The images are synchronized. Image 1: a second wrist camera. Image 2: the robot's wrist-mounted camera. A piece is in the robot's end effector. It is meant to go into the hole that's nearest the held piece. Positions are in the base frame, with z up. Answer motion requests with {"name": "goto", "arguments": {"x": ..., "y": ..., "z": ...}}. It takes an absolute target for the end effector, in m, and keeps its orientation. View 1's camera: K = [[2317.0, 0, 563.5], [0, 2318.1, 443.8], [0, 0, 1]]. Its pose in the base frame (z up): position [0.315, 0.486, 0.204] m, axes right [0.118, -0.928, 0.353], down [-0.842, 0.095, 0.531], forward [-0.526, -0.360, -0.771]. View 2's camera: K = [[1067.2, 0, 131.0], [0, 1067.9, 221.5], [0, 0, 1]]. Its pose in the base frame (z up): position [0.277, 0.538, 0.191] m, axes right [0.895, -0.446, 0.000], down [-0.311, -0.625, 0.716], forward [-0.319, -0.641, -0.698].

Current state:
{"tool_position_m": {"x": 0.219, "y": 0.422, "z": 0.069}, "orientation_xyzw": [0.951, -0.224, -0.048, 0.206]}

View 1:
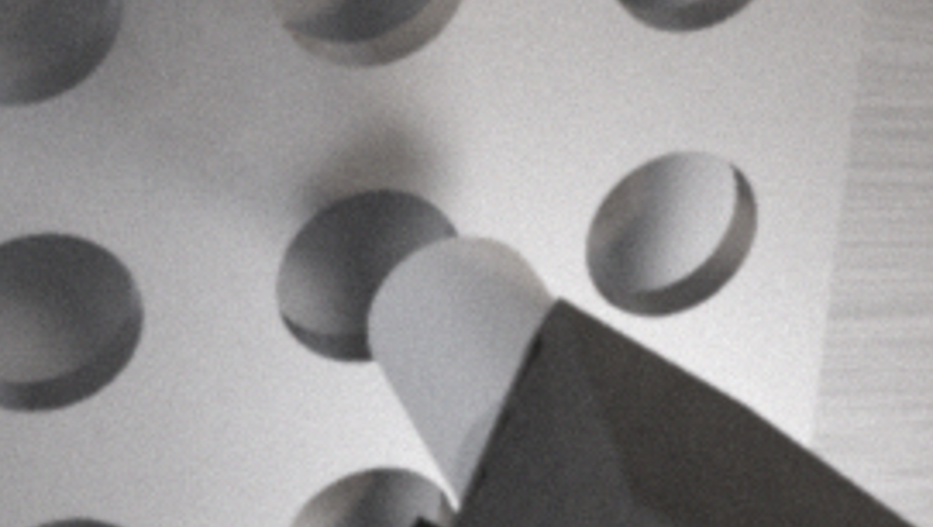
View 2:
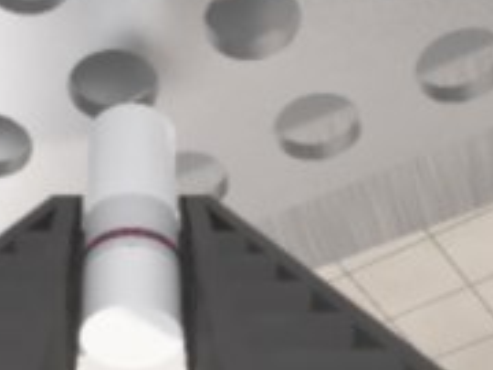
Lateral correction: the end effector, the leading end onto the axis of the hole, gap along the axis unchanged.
{"name": "goto", "arguments": {"x": 0.217, "y": 0.426, "z": 0.069}}
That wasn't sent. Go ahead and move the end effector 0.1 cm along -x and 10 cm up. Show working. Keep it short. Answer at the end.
Now at {"x": 0.219, "y": 0.422, "z": 0.069}
Move by {"x": -0.001, "y": 0.000, "z": 0.100}
x: 0.219 - 0.001 = 0.218
y: 0.422 + 0.000 = 0.422
z: 0.069 + 0.100 = 0.169
So: {"name": "goto", "arguments": {"x": 0.218, "y": 0.422, "z": 0.169}}
